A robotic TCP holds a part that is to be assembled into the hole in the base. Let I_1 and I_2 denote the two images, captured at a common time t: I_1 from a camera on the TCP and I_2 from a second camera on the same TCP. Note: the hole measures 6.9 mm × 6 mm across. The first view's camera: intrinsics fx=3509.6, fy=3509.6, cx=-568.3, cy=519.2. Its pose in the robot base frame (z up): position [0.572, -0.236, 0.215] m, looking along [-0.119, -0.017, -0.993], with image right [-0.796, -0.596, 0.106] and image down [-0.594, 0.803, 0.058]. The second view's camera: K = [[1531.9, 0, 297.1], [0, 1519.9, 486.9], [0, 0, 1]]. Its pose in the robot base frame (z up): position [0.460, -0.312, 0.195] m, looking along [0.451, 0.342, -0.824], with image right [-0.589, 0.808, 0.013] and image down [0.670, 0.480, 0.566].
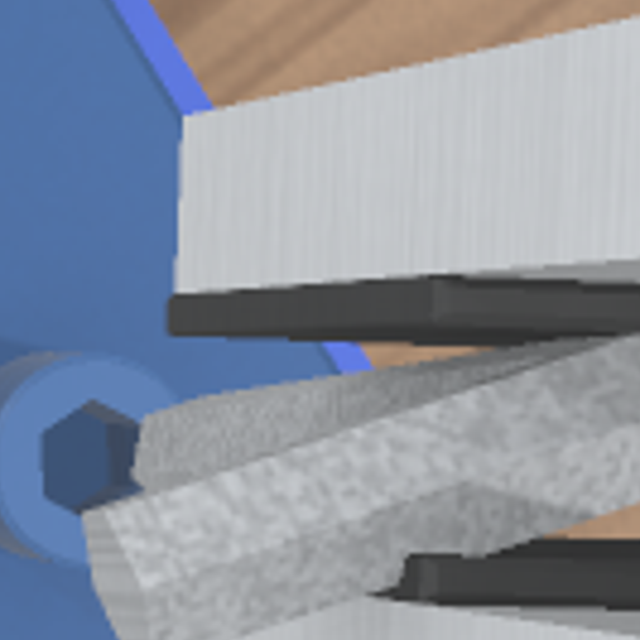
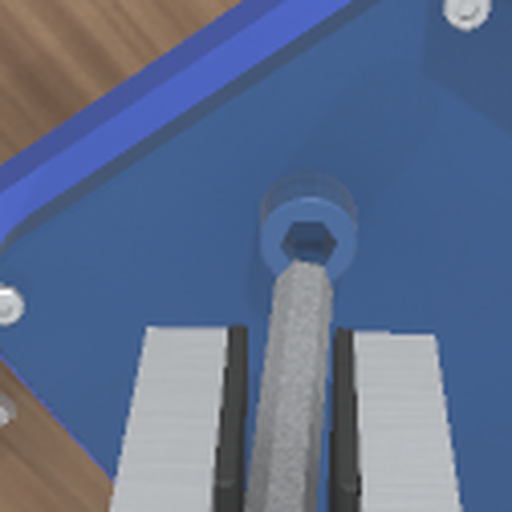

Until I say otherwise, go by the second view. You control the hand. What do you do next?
Swing the part's tail end 4 degrees to the right and 2 degrees toward the viewer, pivoting on its tip. Turn it 15 degrees anticlockwise, as seen from its tail end. Shift the part 0.7 mm to the right and 1.2 mm away from the viewer. Then slide it straight in.
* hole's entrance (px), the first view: [95, 462]
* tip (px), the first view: [188, 458]
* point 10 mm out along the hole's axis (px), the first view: [152, 470]
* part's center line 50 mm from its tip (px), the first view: [573, 420]
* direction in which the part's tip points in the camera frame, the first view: [-0.07, 0.01, 1.00]
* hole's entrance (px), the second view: [308, 244]
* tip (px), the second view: [304, 282]
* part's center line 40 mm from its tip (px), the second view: [281, 497]
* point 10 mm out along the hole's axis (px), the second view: [310, 283]
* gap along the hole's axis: 12.2 mm
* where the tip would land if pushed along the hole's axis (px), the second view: [302, 236]
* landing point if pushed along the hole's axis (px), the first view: [116, 449]
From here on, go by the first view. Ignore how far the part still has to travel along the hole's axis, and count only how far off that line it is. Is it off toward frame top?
Yes
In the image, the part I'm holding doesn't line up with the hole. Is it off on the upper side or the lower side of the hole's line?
upper
